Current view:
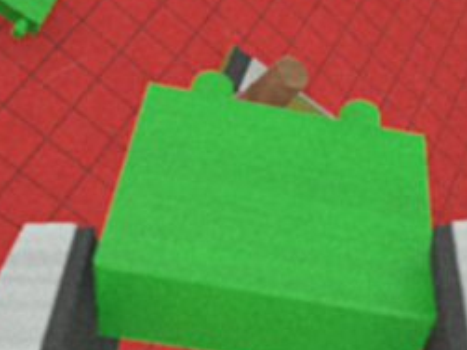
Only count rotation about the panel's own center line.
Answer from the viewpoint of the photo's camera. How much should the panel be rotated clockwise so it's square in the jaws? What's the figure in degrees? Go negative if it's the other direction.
-12
